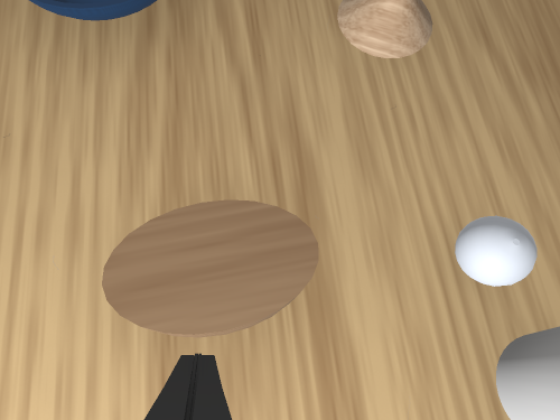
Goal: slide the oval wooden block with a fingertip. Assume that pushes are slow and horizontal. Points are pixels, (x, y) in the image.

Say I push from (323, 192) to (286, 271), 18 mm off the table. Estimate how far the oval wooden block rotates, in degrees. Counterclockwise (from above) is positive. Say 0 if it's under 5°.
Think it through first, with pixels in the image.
In the image, it goes mostly down.
The center of mass is at (213, 270).
The push's line passes right of the center of mass.
Pushing down, right of the center of mass, turns it clockwise.
Answer: -33
